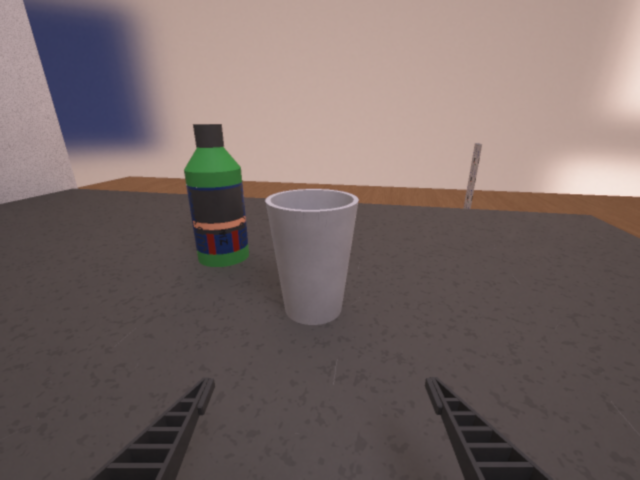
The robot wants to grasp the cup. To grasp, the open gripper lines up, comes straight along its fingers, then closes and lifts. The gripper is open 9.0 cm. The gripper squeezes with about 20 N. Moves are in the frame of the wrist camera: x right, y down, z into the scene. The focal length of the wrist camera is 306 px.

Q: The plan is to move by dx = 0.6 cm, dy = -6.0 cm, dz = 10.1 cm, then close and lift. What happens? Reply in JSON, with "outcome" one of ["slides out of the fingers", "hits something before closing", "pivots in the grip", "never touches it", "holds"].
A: {"outcome": "holds"}

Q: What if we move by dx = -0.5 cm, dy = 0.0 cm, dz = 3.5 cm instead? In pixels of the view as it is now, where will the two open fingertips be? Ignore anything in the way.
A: (228, 352) and (394, 351)

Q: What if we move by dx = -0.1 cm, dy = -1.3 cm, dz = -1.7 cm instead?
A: (196, 368) and (437, 368)
